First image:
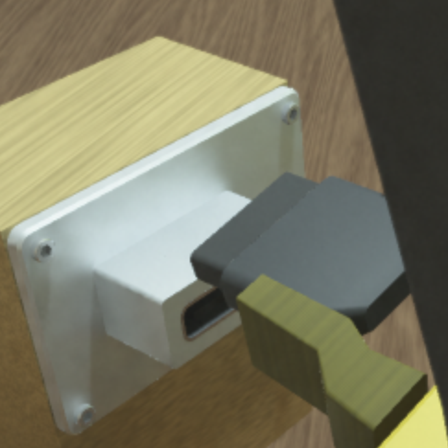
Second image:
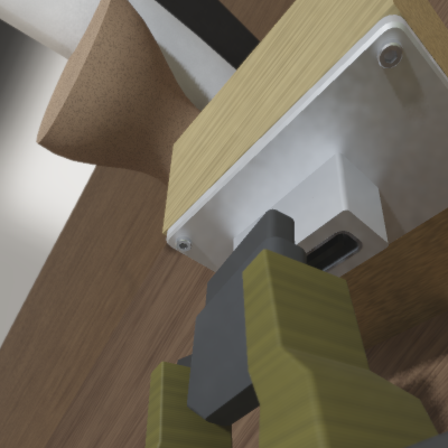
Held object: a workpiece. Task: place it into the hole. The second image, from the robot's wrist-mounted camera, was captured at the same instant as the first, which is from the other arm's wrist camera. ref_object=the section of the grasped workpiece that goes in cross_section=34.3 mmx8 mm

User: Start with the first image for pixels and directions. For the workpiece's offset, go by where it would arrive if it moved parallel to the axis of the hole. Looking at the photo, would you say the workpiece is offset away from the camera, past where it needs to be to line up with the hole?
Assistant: No
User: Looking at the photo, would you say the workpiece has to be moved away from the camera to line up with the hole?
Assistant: Yes
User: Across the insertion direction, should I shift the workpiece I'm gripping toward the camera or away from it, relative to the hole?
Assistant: I should shift it away from the camera.
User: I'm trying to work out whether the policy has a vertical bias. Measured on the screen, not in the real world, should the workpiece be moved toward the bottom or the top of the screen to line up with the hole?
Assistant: Bottom
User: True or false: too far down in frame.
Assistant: False
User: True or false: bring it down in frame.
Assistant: True
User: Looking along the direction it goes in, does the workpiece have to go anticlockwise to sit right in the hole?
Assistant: No
